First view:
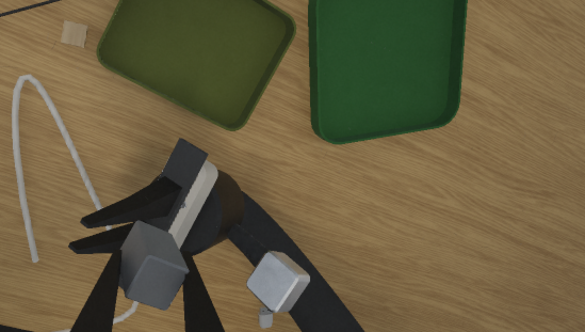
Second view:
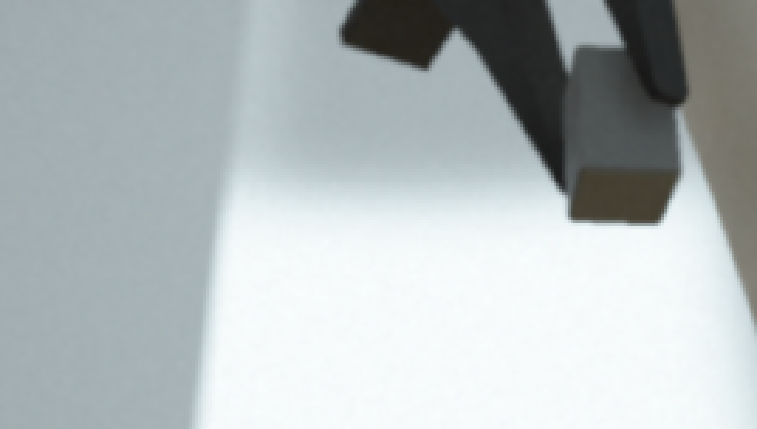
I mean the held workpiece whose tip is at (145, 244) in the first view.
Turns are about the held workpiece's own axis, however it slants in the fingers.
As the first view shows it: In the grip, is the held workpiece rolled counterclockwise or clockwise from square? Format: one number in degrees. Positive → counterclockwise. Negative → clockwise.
-27
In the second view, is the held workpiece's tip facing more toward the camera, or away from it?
Toward
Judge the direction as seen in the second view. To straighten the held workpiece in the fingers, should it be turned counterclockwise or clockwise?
Clockwise
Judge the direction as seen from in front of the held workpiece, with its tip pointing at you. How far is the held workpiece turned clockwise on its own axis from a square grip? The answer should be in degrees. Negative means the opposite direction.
-27
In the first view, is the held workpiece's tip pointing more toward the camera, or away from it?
Away
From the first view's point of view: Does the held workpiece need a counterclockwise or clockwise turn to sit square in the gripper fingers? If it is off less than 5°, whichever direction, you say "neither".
Counterclockwise
